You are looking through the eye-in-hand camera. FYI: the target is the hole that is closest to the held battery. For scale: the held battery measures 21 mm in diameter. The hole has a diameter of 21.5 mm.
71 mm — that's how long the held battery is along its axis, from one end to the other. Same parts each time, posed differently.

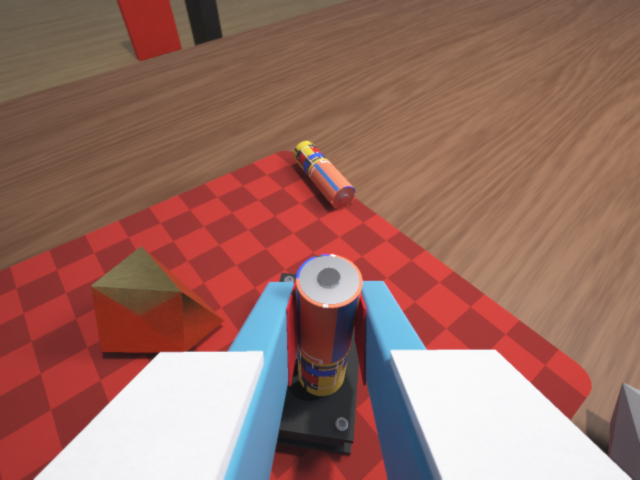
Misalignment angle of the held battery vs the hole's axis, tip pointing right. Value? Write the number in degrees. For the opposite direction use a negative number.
-2
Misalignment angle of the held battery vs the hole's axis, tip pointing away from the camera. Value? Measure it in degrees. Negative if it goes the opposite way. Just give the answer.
0
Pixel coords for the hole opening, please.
[309, 377]
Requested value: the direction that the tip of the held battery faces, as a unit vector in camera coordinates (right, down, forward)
[-0.03, 0.69, 0.73]

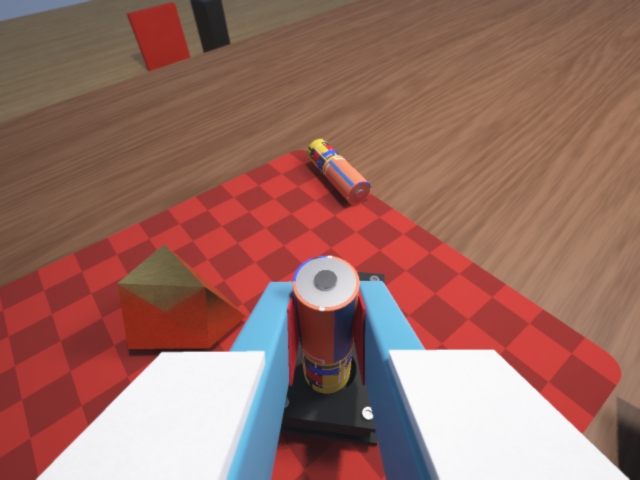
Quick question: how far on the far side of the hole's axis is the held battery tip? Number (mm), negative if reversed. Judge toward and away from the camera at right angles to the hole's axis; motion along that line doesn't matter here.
-1.9
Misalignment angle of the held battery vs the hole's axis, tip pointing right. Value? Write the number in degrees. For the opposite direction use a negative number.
-1
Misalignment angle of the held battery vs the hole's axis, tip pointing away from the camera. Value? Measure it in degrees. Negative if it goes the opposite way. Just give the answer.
2
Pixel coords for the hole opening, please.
[333, 368]
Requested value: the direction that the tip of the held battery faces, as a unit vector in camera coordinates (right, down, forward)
[0.02, 0.67, 0.75]

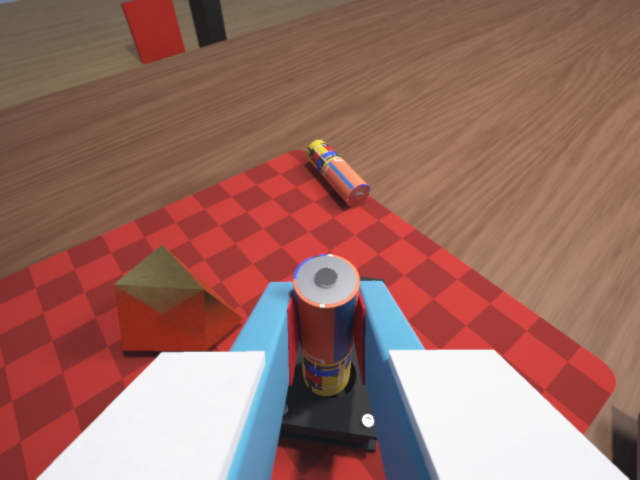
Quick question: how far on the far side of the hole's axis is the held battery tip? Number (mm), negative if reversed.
-0.8
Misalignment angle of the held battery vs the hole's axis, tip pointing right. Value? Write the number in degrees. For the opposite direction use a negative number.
0
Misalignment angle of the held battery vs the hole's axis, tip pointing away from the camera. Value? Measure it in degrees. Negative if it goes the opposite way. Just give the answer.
0
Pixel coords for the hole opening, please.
[333, 374]
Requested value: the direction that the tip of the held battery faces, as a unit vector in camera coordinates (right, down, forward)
[0.01, 0.69, 0.73]

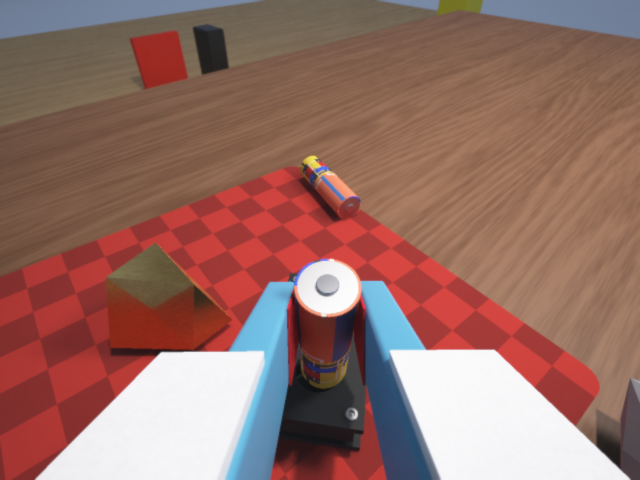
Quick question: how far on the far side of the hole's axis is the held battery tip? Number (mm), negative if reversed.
0.7
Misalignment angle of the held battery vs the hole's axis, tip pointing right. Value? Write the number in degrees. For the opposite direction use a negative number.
0
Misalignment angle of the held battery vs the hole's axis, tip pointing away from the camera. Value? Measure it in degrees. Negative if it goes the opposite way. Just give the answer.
10
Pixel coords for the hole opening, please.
[318, 369]
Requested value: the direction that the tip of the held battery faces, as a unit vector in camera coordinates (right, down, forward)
[-0.01, 0.62, 0.78]

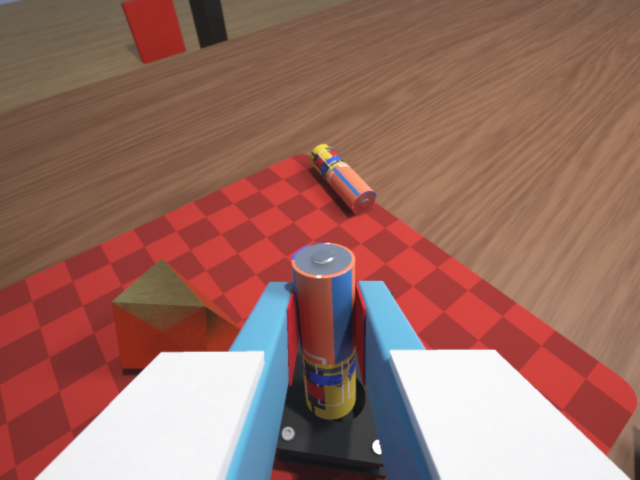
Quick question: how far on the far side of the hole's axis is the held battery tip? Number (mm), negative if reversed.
-2.8
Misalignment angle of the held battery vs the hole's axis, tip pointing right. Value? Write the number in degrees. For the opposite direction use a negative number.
3
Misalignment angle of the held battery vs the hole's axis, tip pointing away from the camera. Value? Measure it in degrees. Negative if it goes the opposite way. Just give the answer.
-17
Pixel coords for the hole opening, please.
[341, 395]
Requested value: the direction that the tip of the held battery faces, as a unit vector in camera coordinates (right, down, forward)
[0.05, 0.87, 0.50]

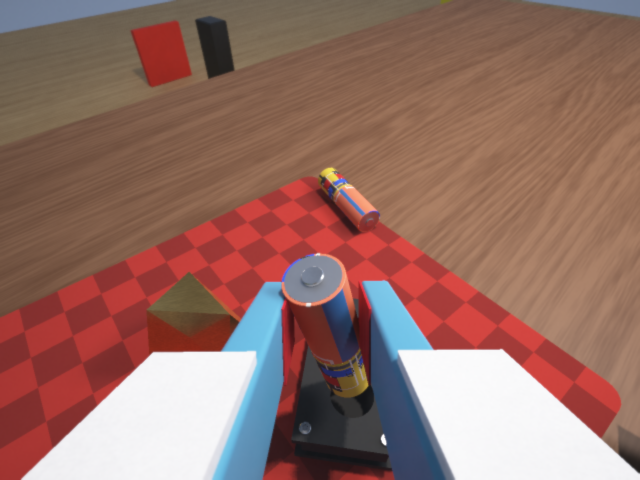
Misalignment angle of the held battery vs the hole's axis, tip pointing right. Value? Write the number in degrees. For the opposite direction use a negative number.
11
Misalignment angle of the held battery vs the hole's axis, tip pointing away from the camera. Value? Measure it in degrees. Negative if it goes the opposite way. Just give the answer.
3
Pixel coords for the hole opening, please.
[352, 395]
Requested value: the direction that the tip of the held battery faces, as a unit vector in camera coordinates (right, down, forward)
[0.21, 0.69, 0.69]

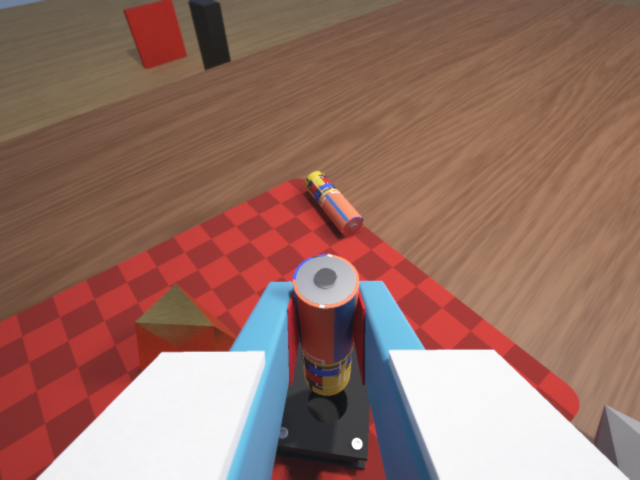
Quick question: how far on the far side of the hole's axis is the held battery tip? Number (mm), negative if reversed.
0.0
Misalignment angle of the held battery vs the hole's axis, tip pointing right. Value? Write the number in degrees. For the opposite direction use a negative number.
0
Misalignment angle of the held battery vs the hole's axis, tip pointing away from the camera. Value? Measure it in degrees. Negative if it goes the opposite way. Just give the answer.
0
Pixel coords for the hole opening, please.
[327, 401]
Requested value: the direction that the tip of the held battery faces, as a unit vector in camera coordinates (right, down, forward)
[0.02, 0.68, 0.73]

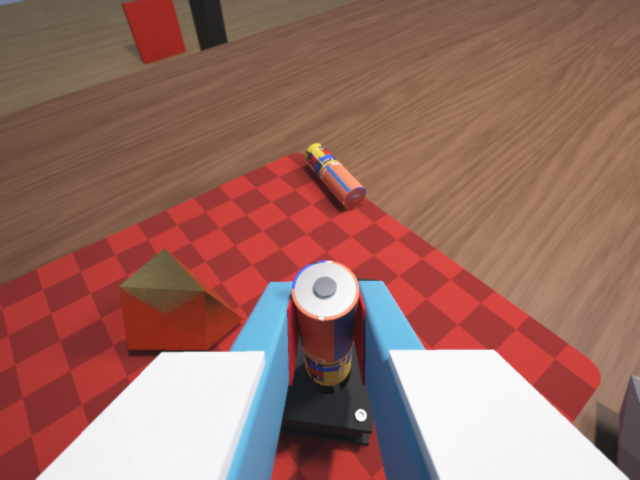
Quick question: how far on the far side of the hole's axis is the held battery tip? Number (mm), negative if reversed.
-0.1
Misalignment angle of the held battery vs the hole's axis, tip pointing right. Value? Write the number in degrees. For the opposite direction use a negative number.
1
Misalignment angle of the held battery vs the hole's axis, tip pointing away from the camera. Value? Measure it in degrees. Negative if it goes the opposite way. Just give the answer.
6
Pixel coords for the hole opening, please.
[328, 371]
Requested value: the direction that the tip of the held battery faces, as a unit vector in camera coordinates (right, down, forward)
[0.03, 0.60, 0.80]
